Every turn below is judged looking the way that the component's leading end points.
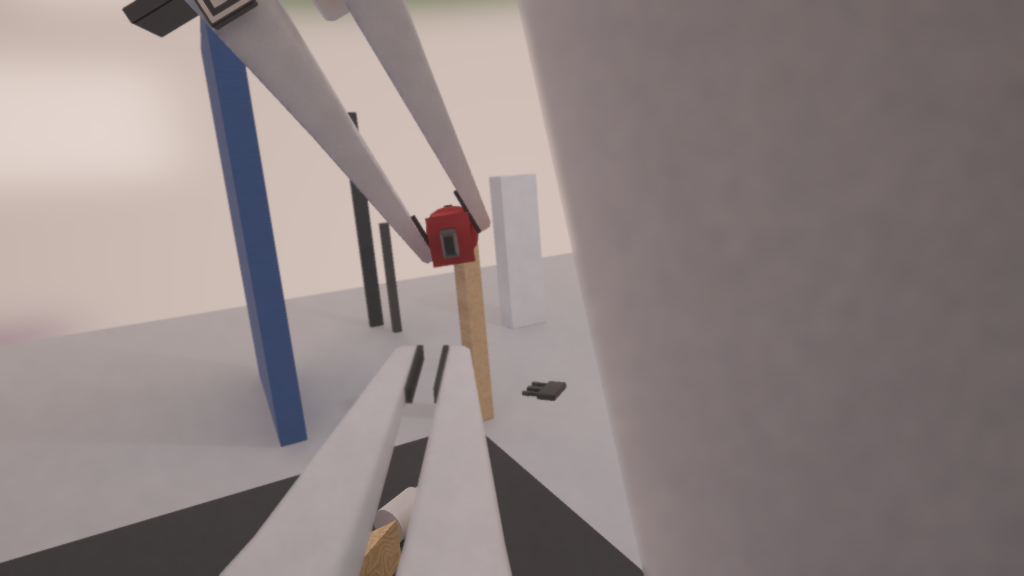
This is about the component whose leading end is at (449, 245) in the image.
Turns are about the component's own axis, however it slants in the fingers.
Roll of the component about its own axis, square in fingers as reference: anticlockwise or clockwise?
Anticlockwise
